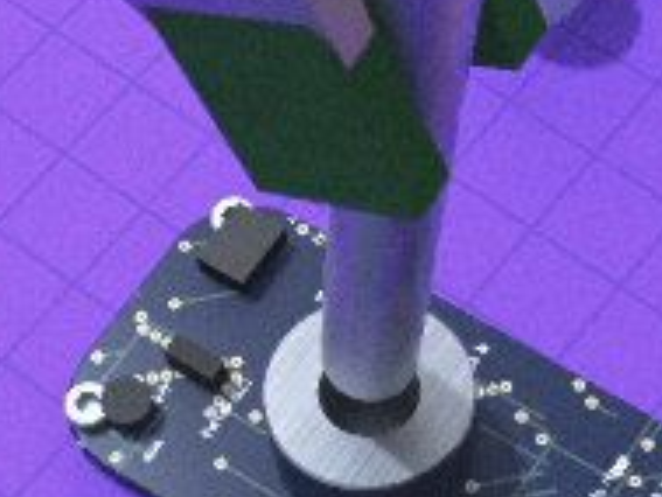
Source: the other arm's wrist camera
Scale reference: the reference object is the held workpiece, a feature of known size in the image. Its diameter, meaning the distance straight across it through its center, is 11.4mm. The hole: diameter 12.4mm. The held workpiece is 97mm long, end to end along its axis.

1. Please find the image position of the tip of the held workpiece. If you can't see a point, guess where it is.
(369, 355)
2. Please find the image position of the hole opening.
(369, 390)
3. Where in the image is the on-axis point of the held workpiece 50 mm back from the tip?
(398, 98)
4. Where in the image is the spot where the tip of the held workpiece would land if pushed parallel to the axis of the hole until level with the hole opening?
(372, 379)
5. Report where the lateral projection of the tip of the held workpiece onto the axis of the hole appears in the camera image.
(366, 366)
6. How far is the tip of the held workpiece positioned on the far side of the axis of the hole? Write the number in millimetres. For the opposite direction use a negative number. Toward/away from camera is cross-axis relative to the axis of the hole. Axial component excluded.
+1.4
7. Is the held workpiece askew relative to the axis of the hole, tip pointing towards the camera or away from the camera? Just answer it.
Away
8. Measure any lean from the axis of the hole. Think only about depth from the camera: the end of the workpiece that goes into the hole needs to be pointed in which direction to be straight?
Toward the camera
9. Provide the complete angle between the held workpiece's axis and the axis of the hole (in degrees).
7.4°
